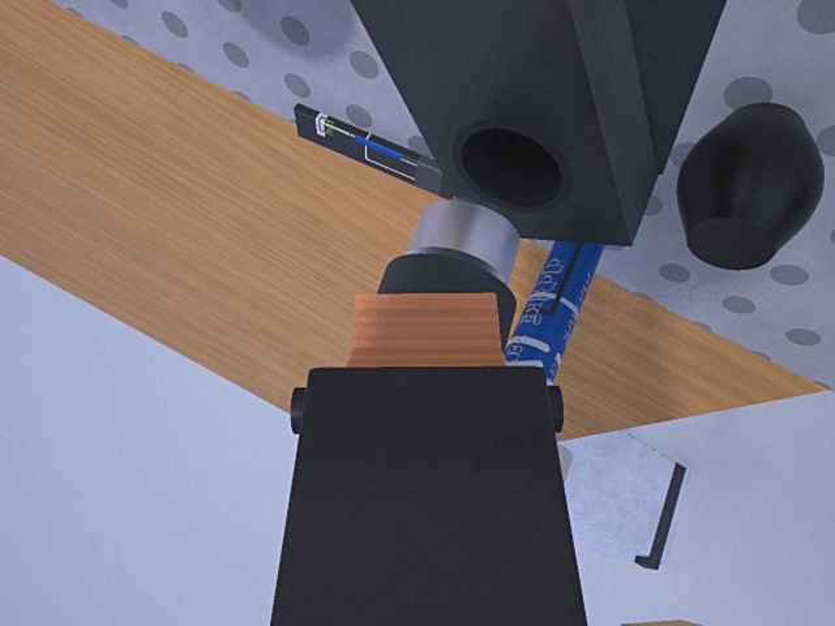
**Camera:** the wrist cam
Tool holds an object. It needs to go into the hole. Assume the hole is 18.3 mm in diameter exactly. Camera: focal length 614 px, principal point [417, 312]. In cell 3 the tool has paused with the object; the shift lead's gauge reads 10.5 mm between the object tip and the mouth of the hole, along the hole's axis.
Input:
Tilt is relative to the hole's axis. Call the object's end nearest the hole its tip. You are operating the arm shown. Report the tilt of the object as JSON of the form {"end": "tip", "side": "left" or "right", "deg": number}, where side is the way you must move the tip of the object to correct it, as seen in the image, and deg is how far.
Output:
{"end": "tip", "side": "right", "deg": 8.3}

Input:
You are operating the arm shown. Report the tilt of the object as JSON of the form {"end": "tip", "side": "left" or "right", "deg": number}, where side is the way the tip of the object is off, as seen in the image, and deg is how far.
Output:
{"end": "tip", "side": "left", "deg": 8.3}

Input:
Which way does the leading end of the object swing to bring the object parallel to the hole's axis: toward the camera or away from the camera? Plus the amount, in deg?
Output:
away, 0.2 degrees

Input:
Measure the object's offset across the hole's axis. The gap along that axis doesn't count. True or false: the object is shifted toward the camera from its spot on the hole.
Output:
False

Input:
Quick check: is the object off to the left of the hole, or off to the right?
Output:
It's off to the left.

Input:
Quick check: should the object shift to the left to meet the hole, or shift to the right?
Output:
It should shift to the right.
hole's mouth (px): [510, 169]
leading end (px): [472, 220]
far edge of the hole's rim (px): [495, 197]
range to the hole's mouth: 10.9 cm
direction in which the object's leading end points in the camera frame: [0.29, -0.87, 0.39]
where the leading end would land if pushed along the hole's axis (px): [495, 175]
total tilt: 8.3 degrees
